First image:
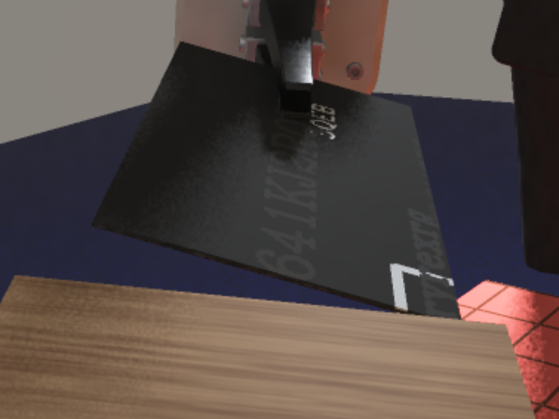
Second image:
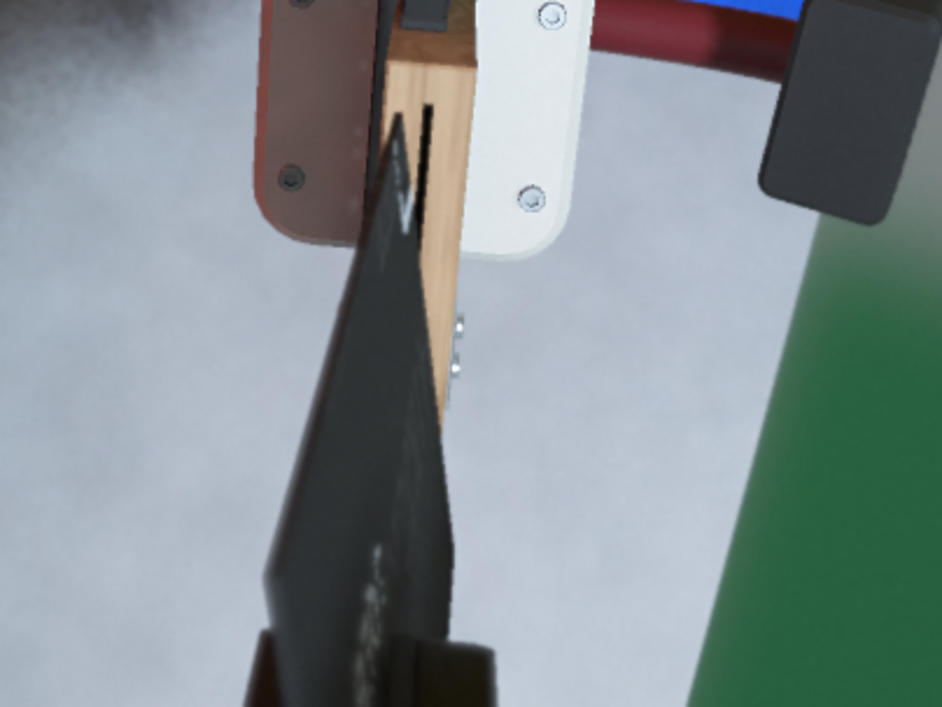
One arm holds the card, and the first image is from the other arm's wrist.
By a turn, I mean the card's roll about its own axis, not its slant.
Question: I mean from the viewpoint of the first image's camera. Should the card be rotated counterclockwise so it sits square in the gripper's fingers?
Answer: Yes

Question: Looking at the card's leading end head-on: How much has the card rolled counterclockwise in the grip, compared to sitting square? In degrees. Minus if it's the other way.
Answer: -11

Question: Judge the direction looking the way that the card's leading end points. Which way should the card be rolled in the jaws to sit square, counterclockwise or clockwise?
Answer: Clockwise
